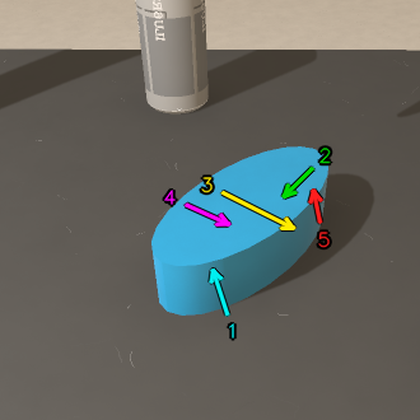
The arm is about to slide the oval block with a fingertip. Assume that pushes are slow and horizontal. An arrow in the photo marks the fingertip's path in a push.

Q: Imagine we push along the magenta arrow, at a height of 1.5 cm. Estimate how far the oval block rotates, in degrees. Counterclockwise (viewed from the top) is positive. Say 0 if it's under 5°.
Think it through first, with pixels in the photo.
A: The push goes from [186, 205] to [228, 223].
In the photo, it goes mostly right.
The center of mass is at [246, 224]. Projected to the push's height, it's at [245, 231].
The push's line passes through the center of mass.
Pushing right, through the center of mass, slides it with almost no turn.
Answer: 0
